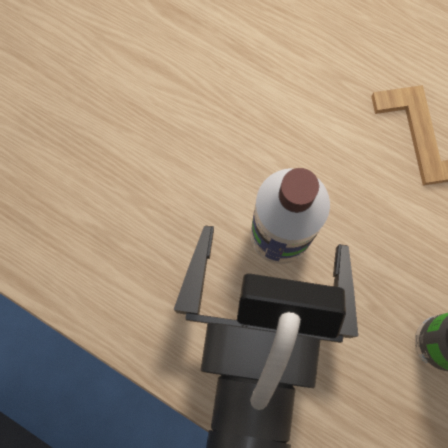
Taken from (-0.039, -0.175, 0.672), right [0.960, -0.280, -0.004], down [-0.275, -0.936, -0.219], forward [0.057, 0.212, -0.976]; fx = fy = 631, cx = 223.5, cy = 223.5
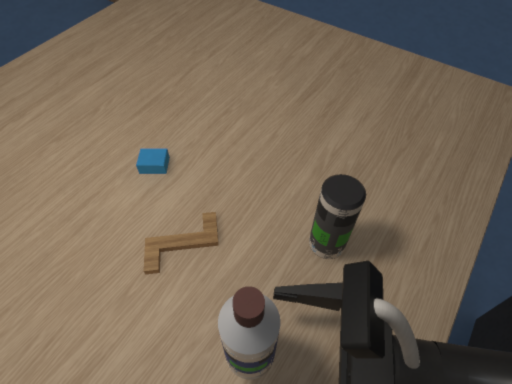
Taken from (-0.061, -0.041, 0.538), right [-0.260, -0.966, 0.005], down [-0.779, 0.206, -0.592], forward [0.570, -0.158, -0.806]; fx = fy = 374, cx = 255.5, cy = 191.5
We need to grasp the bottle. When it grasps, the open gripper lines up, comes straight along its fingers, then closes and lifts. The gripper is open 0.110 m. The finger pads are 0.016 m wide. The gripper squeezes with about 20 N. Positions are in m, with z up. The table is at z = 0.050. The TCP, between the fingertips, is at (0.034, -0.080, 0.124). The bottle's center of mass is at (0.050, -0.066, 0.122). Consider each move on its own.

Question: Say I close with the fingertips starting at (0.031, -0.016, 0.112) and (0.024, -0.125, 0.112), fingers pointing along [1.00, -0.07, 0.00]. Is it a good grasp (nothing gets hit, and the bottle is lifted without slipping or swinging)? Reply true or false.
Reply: false

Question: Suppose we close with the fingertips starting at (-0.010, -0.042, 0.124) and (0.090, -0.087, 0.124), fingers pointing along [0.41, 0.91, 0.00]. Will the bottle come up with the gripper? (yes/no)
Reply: yes

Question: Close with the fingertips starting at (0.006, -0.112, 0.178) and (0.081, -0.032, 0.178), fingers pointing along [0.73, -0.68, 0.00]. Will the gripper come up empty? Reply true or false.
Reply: false
